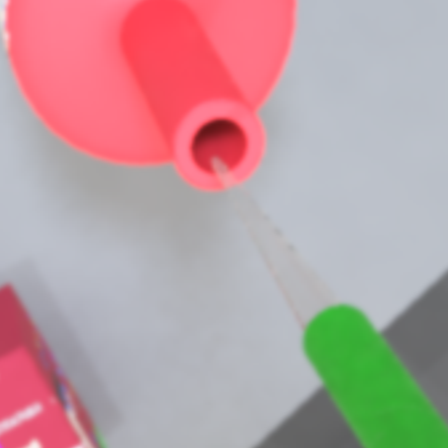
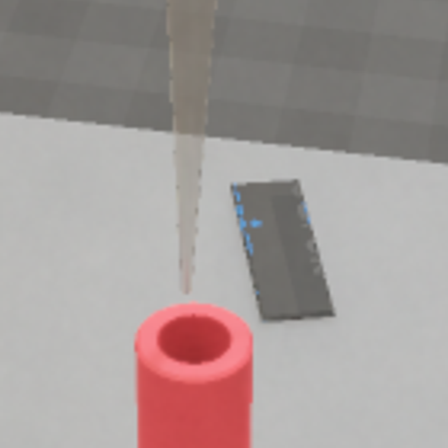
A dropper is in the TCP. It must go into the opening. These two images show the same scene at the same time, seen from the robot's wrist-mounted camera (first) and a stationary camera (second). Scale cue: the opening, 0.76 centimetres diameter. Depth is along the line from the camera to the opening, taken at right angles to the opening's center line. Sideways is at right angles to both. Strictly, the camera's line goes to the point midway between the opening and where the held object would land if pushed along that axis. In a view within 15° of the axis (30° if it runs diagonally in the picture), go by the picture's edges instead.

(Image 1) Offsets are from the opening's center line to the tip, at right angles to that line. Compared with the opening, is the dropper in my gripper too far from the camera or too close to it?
It's too close to the camera.
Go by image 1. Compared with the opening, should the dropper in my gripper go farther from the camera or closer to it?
It should go farther from the camera.
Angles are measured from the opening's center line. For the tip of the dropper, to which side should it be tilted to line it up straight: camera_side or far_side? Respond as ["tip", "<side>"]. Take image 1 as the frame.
["tip", "far_side"]
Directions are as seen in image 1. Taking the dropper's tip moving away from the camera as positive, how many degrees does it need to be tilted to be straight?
4°
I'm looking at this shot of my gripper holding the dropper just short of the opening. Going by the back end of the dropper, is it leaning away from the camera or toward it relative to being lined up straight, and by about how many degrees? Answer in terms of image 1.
Away from the camera, 4°
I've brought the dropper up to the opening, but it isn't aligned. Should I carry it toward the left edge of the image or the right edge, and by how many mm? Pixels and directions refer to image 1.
The right edge, 1.3 mm
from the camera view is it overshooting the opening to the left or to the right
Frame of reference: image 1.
to the left
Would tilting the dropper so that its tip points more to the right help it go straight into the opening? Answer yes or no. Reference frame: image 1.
yes
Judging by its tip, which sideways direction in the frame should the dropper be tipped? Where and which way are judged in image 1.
Right
